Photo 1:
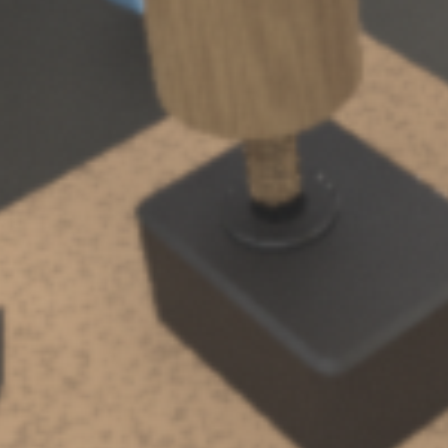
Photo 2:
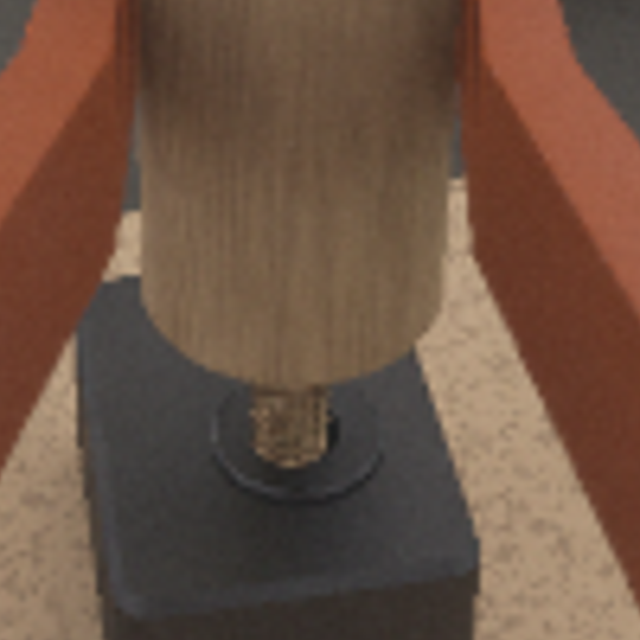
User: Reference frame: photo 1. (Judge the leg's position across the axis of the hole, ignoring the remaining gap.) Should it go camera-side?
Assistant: Yes.
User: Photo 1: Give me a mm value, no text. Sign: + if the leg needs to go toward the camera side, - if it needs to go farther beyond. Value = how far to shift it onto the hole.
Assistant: 3
